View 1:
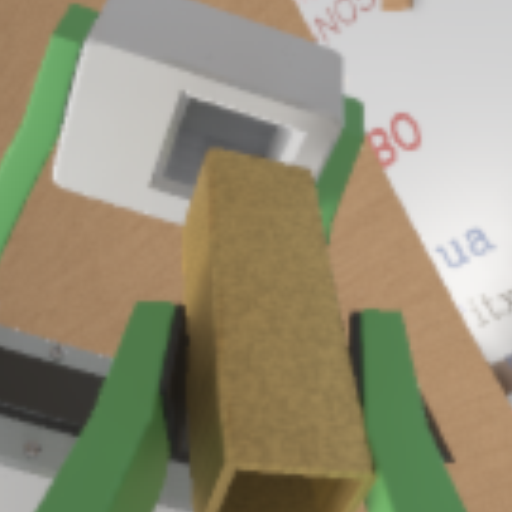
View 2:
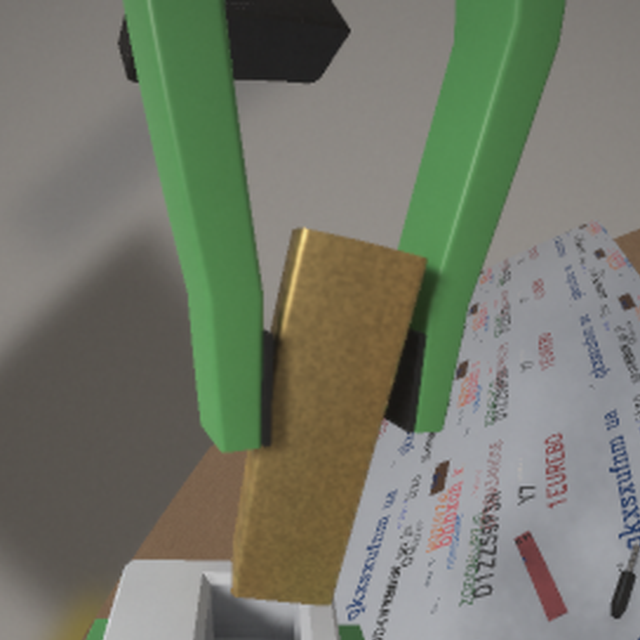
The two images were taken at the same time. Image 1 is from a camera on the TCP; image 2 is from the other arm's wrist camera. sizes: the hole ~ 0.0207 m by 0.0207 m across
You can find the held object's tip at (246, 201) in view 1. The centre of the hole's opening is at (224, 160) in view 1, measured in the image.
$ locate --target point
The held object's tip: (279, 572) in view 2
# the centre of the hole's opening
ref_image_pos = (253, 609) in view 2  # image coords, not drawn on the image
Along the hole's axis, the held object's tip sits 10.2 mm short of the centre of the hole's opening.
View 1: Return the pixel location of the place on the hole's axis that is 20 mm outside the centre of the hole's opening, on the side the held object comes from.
(211, 230)
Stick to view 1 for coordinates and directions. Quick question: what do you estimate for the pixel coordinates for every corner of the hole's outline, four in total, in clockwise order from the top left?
(188, 102), (293, 136), (258, 213), (160, 183)
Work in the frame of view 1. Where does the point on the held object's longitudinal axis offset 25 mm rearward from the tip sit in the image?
(255, 295)
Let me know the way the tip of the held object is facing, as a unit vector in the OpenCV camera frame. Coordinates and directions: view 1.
[-0.25, -0.61, 0.75]
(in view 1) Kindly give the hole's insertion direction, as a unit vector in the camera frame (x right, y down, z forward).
[-0.10, -0.64, 0.76]
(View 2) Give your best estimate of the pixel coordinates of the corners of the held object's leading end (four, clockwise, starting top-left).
(233, 541), (321, 551), (332, 606), (230, 596)
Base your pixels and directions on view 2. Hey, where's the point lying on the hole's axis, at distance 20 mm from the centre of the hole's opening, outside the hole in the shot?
(254, 534)
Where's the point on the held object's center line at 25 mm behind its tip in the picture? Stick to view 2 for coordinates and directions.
(303, 461)
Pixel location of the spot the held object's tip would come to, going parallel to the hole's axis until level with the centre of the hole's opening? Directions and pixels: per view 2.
(277, 608)
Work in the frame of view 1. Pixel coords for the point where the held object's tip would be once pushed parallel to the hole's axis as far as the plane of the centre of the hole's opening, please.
(251, 166)
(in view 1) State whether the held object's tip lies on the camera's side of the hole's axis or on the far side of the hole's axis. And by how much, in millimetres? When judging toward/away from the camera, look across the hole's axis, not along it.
0.5 mm to the far side
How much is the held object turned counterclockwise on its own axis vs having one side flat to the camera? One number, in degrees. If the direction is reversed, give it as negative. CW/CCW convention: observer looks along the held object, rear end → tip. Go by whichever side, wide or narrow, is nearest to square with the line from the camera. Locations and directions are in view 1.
-20.4
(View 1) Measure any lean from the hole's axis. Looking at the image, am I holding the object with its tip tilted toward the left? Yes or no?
Yes
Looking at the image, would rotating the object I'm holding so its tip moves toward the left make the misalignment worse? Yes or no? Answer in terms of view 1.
Yes
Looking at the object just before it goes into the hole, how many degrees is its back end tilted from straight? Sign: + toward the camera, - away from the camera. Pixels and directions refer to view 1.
+3.5°
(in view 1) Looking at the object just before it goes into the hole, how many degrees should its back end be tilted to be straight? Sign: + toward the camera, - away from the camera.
-3.5°
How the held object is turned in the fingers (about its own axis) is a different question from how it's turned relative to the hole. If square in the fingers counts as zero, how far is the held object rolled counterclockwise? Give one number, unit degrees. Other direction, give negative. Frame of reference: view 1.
-17.7
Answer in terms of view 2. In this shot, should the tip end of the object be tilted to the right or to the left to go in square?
It should be tilted to the right.
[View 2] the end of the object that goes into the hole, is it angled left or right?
left
